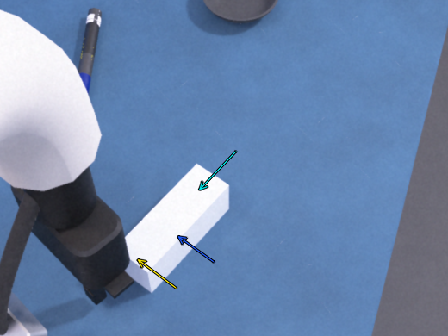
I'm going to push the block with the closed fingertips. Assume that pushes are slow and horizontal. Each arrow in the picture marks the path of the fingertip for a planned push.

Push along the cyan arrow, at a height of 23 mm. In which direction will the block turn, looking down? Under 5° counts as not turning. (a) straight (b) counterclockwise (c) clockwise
a
